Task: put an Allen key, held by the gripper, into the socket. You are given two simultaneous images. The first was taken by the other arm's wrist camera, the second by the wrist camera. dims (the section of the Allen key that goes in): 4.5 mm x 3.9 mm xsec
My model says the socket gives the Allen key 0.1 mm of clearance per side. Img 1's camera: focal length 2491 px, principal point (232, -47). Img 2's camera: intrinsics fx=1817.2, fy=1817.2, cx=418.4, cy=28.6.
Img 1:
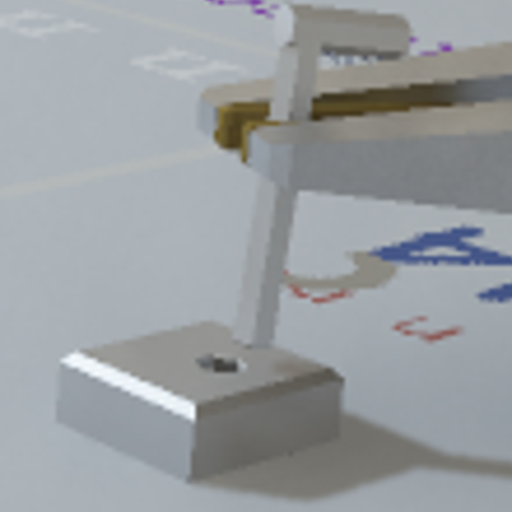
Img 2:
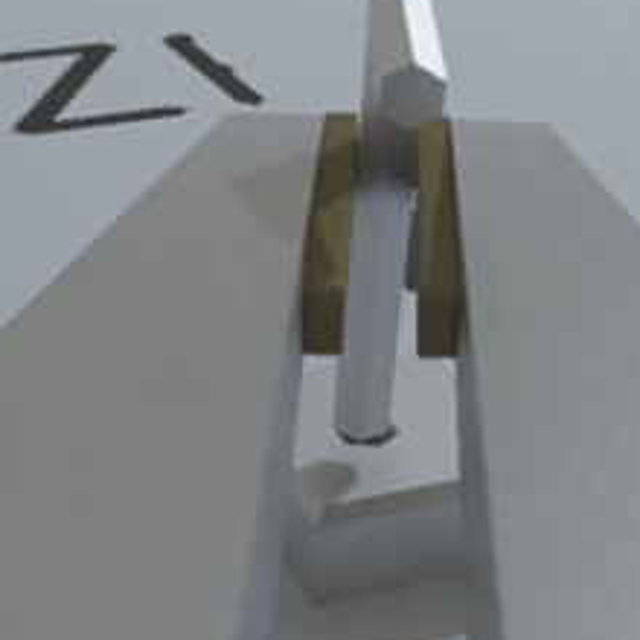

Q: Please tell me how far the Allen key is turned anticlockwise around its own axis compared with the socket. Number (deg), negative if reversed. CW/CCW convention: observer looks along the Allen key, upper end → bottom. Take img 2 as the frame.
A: -19
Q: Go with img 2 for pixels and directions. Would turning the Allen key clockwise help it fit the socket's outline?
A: No.
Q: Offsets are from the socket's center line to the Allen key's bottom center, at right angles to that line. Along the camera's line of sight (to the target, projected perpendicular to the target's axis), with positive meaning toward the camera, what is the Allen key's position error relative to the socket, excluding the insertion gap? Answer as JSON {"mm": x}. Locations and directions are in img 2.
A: {"mm": 2.9}
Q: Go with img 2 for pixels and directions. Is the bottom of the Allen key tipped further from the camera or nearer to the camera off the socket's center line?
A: further
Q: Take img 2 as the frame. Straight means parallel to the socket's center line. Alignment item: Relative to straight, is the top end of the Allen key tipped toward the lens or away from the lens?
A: The top end is tipped 6° toward the lens.
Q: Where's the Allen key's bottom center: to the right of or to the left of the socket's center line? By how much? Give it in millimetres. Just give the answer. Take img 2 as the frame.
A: 0.4 mm left
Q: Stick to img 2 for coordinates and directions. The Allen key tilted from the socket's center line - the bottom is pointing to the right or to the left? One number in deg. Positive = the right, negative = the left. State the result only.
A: -3
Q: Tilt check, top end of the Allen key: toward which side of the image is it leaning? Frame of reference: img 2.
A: Right
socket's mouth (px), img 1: (221, 363)
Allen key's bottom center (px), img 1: (252, 343)
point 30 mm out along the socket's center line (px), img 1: (247, 59)
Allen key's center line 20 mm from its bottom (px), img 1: (285, 140)
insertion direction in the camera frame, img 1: [-0.08, 0.98, 0.17]
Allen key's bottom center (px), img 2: (359, 424)
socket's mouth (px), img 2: (365, 429)
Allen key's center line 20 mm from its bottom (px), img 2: (384, 174)
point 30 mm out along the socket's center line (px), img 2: (377, 35)
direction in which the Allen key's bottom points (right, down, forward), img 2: [-0.10, 0.92, 0.39]
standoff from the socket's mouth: 2.1 mm
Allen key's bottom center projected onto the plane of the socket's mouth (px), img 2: (358, 449)
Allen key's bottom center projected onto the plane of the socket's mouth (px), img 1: (250, 363)
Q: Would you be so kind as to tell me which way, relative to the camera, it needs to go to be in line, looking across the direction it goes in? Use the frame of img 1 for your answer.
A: Toward the camera
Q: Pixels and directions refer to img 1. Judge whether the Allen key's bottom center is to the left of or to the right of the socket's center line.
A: right
